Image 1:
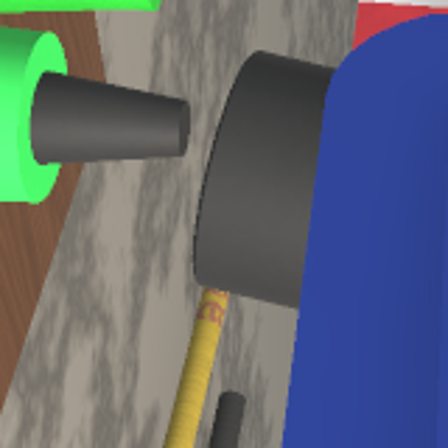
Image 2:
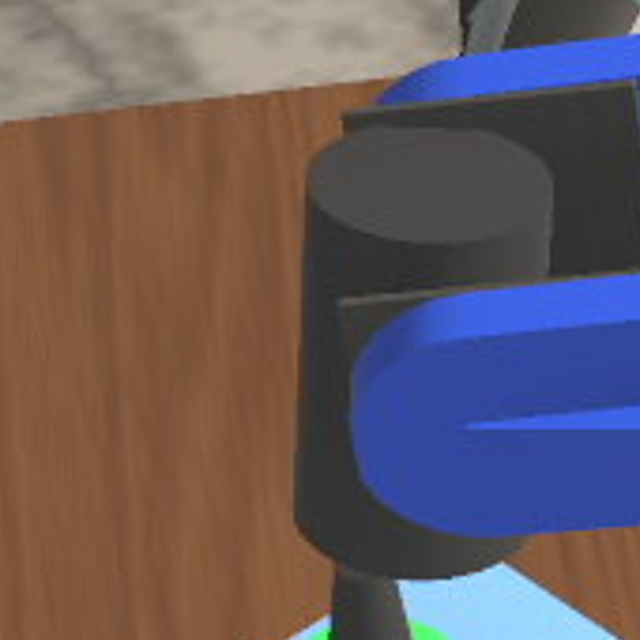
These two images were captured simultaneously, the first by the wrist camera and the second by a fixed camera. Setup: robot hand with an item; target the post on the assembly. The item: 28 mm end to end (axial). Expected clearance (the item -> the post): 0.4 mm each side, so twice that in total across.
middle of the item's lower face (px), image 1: (228, 167)
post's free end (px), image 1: (184, 128)
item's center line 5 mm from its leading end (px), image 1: (295, 183)
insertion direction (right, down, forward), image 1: [-1.00, -0.08, 0.01]
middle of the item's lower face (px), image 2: (412, 517)
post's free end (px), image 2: (362, 562)
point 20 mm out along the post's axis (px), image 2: (342, 346)
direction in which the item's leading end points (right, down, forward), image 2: [-0.04, 0.87, 0.50]
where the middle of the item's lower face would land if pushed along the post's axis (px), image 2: (416, 559)
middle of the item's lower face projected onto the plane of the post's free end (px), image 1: (173, 162)

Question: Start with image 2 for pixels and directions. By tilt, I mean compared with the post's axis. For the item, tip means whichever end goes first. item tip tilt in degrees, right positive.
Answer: -6.5

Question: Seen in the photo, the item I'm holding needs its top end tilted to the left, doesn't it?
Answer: Yes

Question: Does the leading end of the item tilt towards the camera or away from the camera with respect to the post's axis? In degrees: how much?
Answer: towards, 6.3°
